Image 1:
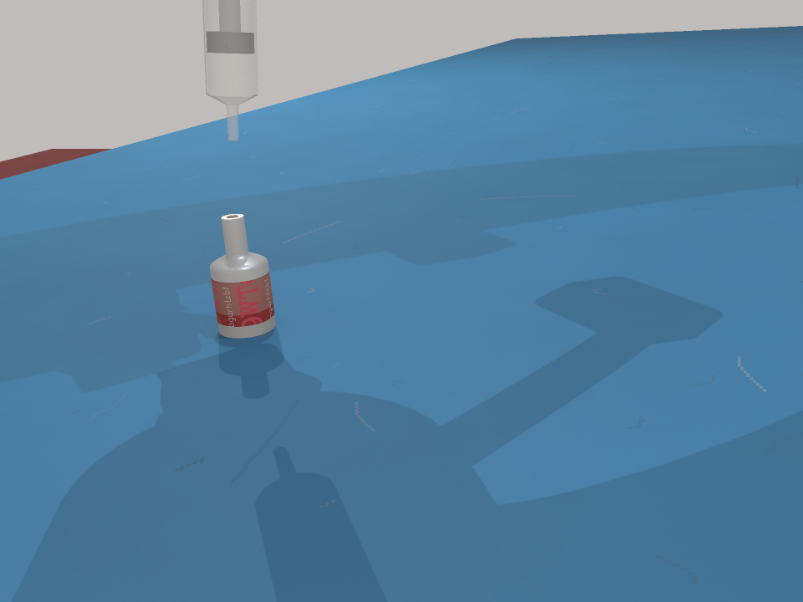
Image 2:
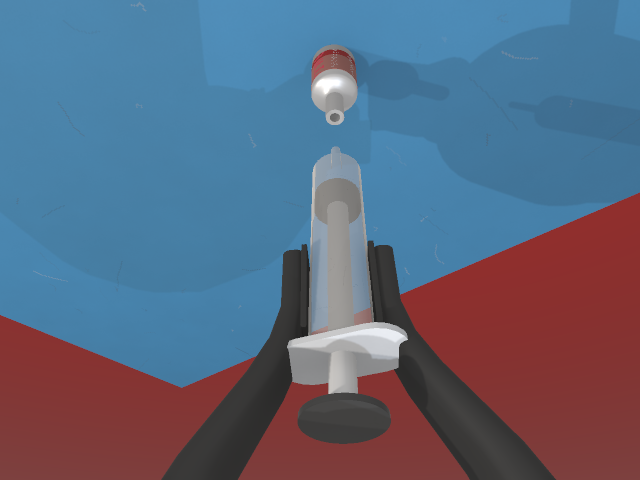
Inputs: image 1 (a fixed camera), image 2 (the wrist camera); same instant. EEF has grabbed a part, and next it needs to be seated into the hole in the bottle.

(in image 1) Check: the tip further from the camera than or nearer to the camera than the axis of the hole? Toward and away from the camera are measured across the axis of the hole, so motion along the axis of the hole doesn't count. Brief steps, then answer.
Image 1: tip at (233,140), hole at (232,216)
Image 2: tip at (335,149), hole at (335,117)
Let g be the gap along the axis, d the offset away from image 1's camera, and s the offset to the right in image 1
s ≈ 3.4 mm
In image 1 it looks 23.2 mm out along the axis: 0.97 g + 0.23 d = 23.2
In image 2 it looks 0.0 mm across the axis (right is positive): -0.95 d + 0.32 s = 0.0
Solving: g = 23.6 mm, d = 1.1 mm
So: further

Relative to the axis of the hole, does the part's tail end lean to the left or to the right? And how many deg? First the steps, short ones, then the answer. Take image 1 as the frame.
Tip at (233,140)
30 mm back along its center line: (230,38)
If it were straight, that would be at (220,38)
The difference has a component of 10.4 px to the right
At about 3.42 px/mm, that's 10.4 / 3.42 = 3.0 mm
Its tail end leans asin(3.0 / 30) = 6° that way, so its tip points to the left
So: right, 6°

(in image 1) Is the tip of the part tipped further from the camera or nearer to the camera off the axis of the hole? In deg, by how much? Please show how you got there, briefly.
If it were straight, the part would be seen about 82° from end-on
It's seen about 84° from end-on
Its tail end leans 84 - 82 = 2° further from the camera, so its tip points nearer to the camera
So: nearer, 2°

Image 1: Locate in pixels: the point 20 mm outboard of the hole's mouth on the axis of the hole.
(223,153)

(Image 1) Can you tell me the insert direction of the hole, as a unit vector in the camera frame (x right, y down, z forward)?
[0.06, 0.94, 0.34]

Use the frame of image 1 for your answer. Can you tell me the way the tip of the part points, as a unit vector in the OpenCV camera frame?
[-0.03, 0.96, 0.29]

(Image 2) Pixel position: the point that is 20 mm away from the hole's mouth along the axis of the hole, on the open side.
(335,151)

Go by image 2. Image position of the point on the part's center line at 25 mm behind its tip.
(337,194)

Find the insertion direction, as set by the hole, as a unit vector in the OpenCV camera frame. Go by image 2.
[0.00, -0.76, 0.65]

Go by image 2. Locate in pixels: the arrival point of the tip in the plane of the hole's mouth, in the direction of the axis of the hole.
(334,109)

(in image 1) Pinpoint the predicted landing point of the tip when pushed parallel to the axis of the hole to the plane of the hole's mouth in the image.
(243,214)
